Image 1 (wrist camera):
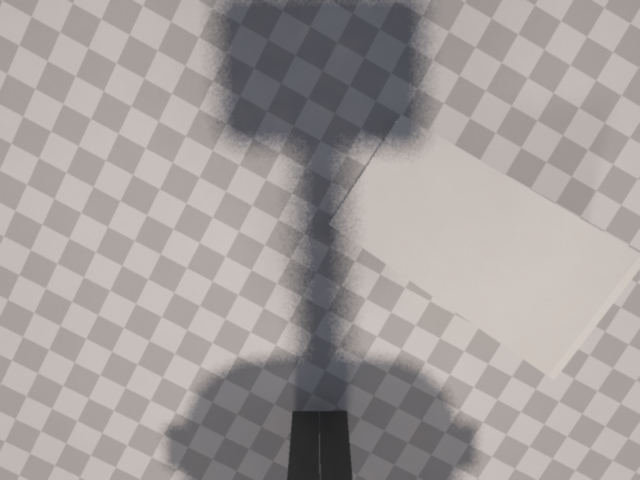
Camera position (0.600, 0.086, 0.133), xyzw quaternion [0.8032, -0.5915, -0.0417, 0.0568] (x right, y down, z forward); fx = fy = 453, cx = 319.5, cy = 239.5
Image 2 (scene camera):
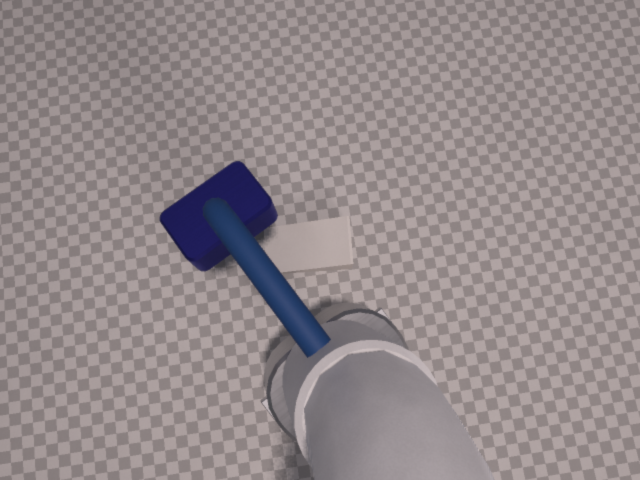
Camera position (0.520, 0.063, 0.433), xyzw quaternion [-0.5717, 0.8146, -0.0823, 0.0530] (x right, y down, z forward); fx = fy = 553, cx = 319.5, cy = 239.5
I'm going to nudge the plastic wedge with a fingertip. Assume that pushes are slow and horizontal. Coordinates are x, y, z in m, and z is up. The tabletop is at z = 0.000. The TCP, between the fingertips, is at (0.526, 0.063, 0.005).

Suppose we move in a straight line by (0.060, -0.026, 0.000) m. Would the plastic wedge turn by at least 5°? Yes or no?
No
